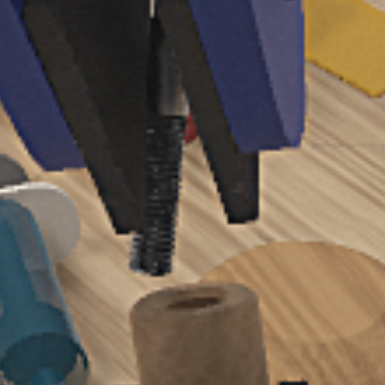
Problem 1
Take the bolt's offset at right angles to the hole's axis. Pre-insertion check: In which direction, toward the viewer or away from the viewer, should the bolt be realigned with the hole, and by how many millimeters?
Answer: Toward the viewer, 2.9 mm

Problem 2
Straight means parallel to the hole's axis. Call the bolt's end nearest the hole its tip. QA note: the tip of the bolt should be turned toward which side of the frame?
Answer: Right

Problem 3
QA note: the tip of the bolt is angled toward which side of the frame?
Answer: Left

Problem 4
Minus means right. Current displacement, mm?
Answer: 2.4 mm
